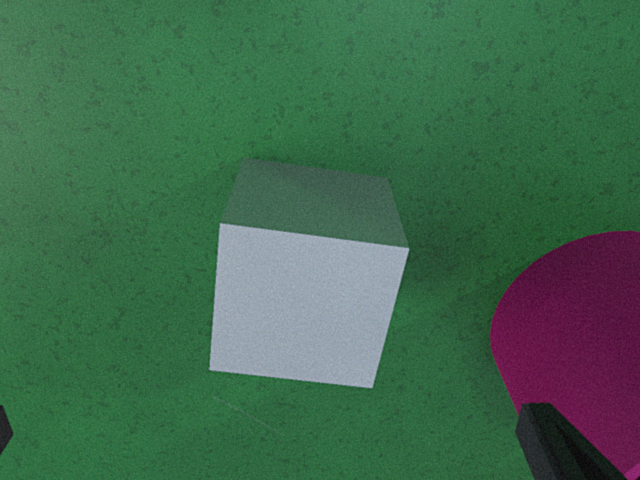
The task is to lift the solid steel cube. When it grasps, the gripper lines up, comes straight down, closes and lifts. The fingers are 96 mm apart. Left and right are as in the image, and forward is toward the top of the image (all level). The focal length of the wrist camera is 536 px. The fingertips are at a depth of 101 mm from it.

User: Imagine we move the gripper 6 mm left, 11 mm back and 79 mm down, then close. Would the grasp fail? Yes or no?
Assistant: No
